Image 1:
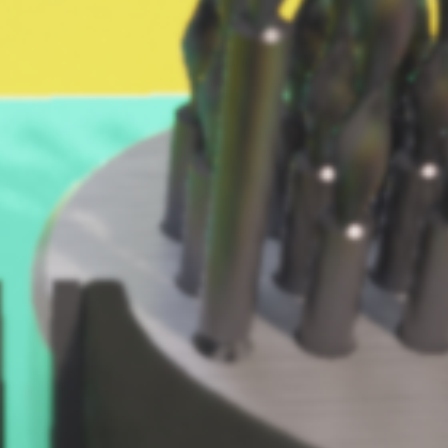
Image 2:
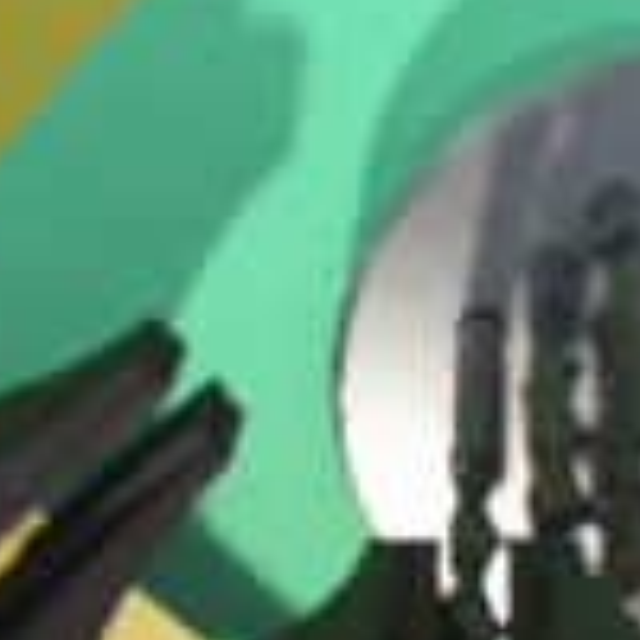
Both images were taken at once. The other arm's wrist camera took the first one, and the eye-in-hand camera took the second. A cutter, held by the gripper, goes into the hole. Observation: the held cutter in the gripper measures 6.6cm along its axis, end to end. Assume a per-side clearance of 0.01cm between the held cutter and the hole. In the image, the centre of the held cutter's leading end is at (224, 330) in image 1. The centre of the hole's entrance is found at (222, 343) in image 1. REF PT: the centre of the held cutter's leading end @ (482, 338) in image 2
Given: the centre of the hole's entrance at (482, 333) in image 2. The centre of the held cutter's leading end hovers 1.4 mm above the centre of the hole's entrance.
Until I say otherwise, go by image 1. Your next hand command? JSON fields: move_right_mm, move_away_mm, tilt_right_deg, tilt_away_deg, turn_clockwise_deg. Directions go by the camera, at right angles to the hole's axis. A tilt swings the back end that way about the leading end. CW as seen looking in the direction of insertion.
{"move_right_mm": 0.0, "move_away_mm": 0.0, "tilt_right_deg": 0, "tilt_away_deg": 0, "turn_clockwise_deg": 0}
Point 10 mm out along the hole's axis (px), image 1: (234, 249)
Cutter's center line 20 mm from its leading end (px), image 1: (249, 130)
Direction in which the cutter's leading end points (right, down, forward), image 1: [-0.04, 0.80, 0.59]
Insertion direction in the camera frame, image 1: [-0.04, 0.80, 0.60]
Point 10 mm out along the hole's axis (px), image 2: (480, 373)
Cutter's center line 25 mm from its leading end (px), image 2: (478, 451)
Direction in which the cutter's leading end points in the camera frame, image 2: [-0.01, -0.52, 0.86]
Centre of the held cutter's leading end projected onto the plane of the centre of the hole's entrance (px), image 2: (482, 333)
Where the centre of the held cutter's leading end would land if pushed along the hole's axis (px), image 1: (222, 343)
